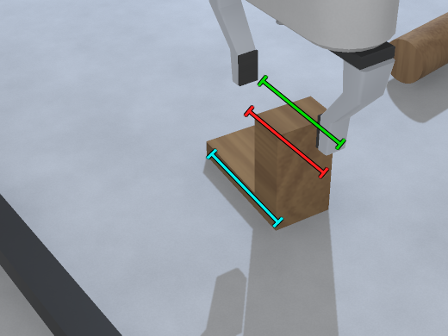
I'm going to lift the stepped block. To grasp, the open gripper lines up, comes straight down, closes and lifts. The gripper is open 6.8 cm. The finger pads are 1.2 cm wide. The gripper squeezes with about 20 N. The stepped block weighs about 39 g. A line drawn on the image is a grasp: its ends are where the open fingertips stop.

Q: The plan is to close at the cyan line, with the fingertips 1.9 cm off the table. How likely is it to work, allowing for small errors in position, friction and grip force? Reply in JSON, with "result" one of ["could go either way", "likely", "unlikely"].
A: {"result": "unlikely"}
